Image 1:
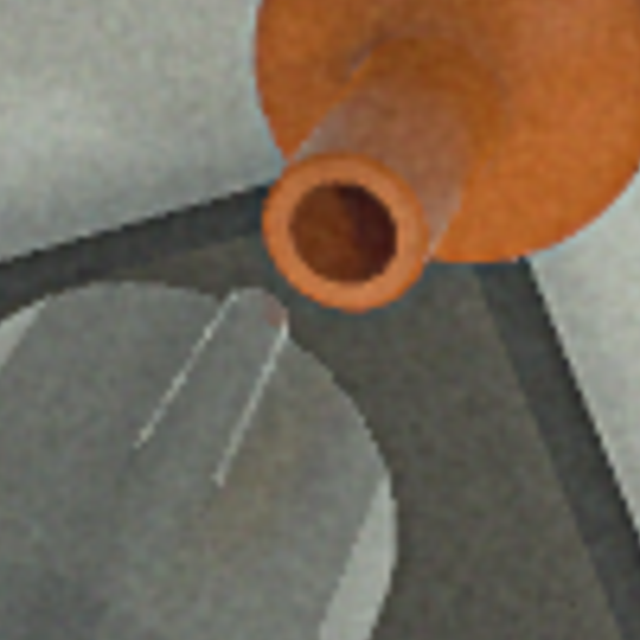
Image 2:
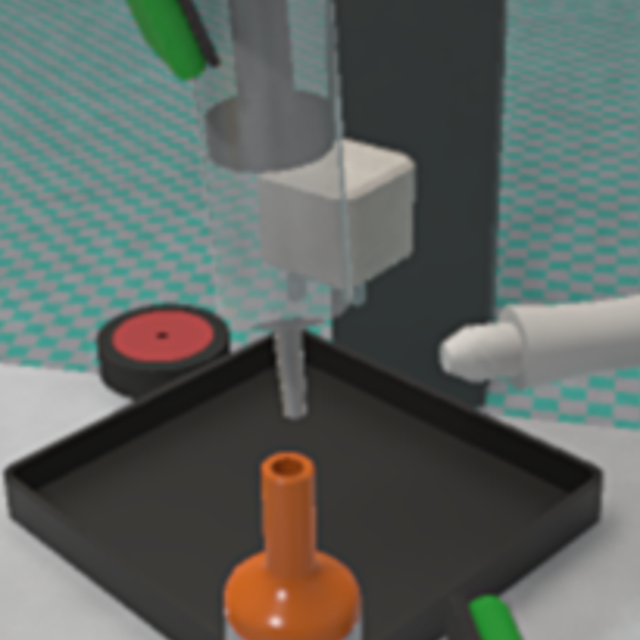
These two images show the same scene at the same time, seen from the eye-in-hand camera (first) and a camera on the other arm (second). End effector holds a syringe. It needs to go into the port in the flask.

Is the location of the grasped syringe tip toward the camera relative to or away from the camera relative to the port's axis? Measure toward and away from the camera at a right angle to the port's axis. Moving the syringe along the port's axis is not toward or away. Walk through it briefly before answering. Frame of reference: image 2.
Image 2: tip at (295, 411), port at (287, 467)
Image 1: tip at (254, 321), port at (343, 233)
Let g be the gap along the axis, d the offset away from image 2's camera, and s the offset to the right in image 2
s ≈ 1.6 mm
In image 2 it looks 9.5 mm out along the axis: 0.82 g + 0.58 d = 9.5
In image 1 it looks 6.4 mm out along the axis: 0.42 g + 0.9 d + 0.14 s = 6.4
Solving: g = 10.0 mm, d = 2.2 mm
Final answer: away
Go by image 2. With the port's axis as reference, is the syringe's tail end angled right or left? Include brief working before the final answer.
Tip at (295, 411)
50 mm back along its center line: (271, 149)
If it were straight, that would be at (286, 146)
The difference has a component of 15.6 px left
At about 6.33 px/mm, that's 15.6 / 6.33 = 2.5 mm
Its tail end leans asin(2.5 / 50) = 3° that way, so its tip points right
Final answer: left
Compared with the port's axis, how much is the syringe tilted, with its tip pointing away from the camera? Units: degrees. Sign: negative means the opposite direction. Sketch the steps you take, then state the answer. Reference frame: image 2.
Tip at (295, 411)
50 mm back along its center line: (271, 149)
If it were straight, that would be at (286, 146)
The difference has a component of 1.6 px toward the camera
At about 2.35 px/mm, that's 1.6 / 2.35 = 0.7 mm
Its tail end leans asin(0.7 / 50) = 1° that way, so its tip points away from the camera
Final answer: 1
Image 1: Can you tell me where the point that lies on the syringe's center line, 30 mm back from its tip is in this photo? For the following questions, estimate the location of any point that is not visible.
(121, 572)
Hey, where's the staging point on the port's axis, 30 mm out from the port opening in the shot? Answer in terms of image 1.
(196, 453)
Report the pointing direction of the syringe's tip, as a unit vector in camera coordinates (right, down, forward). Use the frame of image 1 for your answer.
[0.33, -0.25, 0.91]
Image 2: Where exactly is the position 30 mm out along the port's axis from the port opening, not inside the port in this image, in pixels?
(282, 318)
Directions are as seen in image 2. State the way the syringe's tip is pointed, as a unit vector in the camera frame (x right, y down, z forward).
[0.12, 0.89, 0.43]
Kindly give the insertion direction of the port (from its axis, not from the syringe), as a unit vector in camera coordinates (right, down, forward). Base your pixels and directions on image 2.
[0.07, 0.90, 0.42]
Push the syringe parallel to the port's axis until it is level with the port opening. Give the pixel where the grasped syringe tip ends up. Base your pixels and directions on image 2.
(296, 459)
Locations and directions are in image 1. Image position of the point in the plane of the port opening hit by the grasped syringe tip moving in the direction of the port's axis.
(300, 253)
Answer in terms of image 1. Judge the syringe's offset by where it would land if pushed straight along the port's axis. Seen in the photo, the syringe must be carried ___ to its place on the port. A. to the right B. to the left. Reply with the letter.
A
